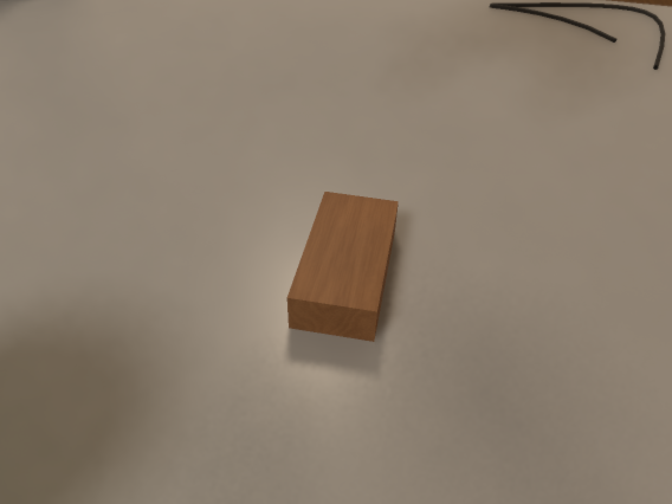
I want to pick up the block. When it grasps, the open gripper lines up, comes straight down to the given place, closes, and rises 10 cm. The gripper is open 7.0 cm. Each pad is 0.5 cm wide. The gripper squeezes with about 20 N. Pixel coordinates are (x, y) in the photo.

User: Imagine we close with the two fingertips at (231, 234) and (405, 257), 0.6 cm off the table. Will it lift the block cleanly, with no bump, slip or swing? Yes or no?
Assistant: Yes
